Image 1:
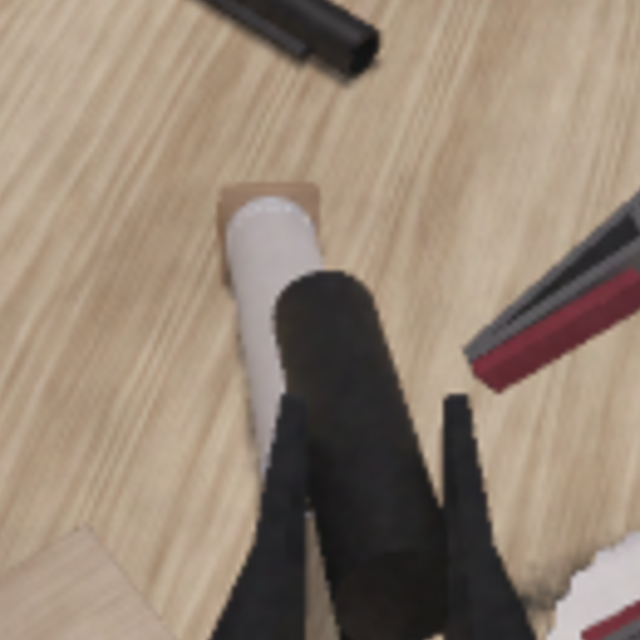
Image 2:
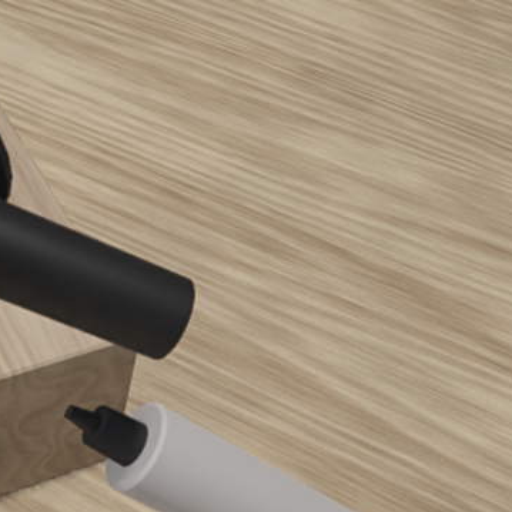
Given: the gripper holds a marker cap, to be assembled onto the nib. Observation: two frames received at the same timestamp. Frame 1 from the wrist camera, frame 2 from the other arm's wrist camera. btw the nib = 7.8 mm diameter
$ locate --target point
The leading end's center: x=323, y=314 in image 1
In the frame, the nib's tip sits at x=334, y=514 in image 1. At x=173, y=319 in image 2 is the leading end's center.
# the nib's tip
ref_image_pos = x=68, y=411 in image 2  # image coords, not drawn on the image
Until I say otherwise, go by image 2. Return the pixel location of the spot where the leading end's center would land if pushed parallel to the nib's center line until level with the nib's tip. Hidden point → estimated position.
x=179, y=323
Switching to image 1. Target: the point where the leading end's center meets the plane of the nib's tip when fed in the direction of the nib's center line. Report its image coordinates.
x=322, y=310
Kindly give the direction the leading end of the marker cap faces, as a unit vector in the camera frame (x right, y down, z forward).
[-0.16, -0.60, 0.78]
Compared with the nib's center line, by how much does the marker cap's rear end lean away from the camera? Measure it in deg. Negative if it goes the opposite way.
10
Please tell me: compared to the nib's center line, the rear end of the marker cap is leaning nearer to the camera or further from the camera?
Further
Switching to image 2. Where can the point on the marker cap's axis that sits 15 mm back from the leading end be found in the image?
x=72, y=279
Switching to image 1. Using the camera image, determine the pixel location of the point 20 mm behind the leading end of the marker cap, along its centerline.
x=350, y=413
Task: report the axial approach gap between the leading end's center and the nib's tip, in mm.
1.1 mm
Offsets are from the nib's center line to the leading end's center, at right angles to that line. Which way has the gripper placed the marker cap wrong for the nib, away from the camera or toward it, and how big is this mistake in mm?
Toward the camera, 26.0 mm.
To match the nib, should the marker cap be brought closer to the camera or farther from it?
Farther
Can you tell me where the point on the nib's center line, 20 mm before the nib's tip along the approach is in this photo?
x=355, y=600
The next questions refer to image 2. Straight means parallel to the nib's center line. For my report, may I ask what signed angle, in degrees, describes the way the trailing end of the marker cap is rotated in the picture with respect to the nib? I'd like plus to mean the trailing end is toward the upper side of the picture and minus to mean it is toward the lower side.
-8°
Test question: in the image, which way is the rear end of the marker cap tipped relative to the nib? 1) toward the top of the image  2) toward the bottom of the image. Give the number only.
2
